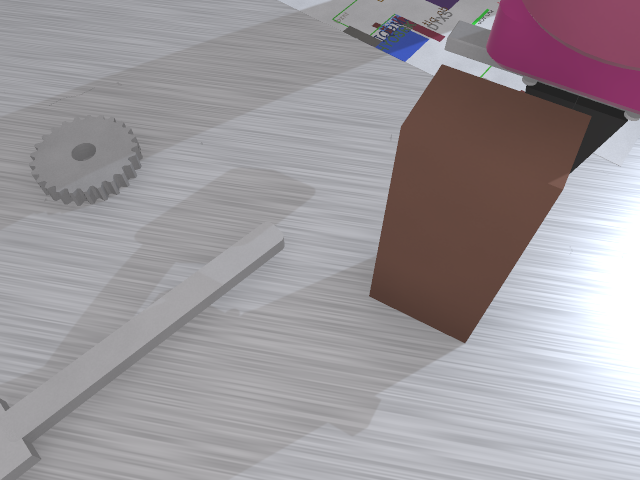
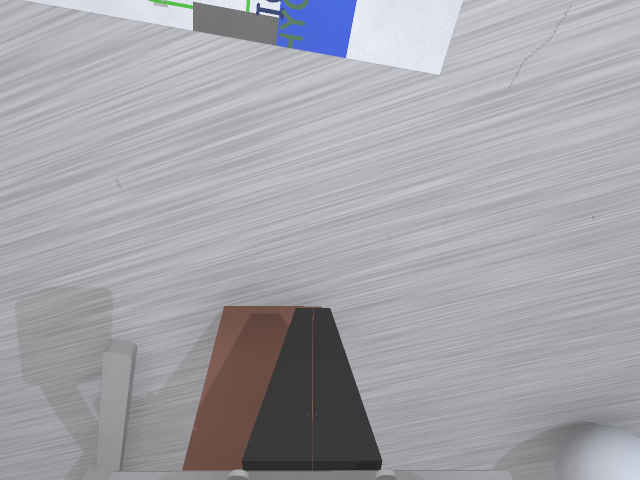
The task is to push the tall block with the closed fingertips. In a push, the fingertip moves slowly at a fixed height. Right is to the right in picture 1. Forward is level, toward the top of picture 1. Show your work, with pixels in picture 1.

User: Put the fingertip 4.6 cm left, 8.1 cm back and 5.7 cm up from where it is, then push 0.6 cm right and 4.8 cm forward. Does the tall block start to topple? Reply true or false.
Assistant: Center of mass: (455, 226)
Path: (492, 294) to (483, 162)
The push is 9.5 cm up, and the edge of the base is 1.9 cm past the center of mass.
Tipping takes table friction over about 0.2, and most tables have more.
Answer: true
